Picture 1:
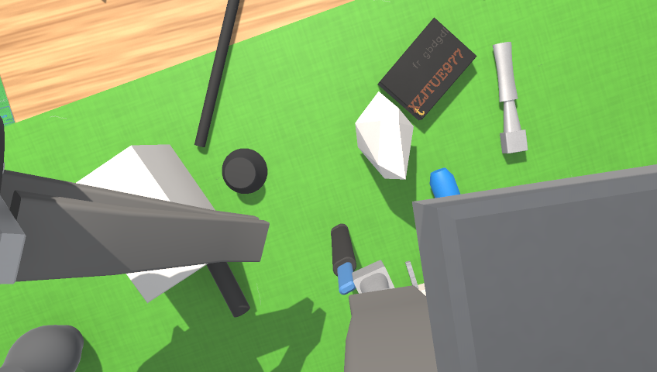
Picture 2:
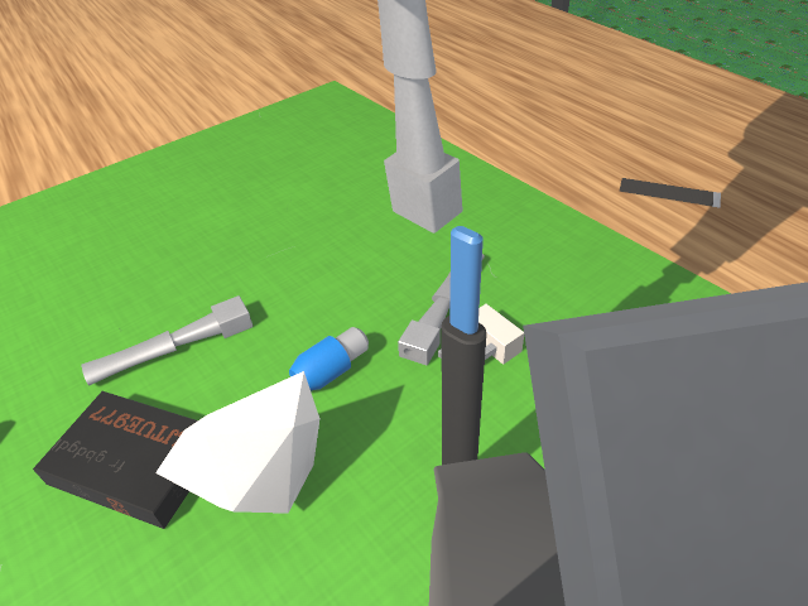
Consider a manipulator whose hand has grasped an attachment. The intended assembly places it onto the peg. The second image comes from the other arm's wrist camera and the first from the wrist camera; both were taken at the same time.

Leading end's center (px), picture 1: (371, 276)
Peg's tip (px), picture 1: (347, 289)
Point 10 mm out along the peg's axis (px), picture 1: (348, 296)
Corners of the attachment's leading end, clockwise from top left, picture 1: (351, 272), (380, 259), (390, 280), (361, 294)
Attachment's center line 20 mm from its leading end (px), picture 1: (375, 287)
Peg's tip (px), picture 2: (466, 231)
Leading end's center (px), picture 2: (427, 211)
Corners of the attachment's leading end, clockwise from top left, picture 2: (391, 211), (421, 189), (464, 211), (434, 234)
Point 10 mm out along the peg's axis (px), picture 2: (468, 196)
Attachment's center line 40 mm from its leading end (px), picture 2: (408, 55)
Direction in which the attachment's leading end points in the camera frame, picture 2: [0.13, 0.67, 0.73]
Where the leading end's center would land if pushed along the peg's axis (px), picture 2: (427, 213)
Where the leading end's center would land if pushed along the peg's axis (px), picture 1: (370, 276)

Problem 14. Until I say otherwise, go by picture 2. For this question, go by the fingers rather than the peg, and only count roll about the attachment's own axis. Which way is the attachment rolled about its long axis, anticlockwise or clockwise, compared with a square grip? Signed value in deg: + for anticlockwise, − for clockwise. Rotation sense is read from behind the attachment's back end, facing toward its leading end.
16

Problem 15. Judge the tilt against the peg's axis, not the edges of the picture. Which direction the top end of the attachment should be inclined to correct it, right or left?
It should be inclined to the right.

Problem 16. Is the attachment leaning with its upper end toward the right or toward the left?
Its upper end is leaning toward the left.

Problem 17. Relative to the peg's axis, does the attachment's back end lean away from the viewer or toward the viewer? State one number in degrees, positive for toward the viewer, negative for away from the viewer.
3

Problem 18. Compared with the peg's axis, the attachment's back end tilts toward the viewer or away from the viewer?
Toward

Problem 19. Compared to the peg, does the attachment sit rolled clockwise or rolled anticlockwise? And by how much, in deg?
Clockwise, 5°

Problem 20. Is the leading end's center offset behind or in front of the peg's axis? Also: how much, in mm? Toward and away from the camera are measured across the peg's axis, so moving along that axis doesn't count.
Behind, 7 mm

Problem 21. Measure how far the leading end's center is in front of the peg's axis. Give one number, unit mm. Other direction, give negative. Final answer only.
-7
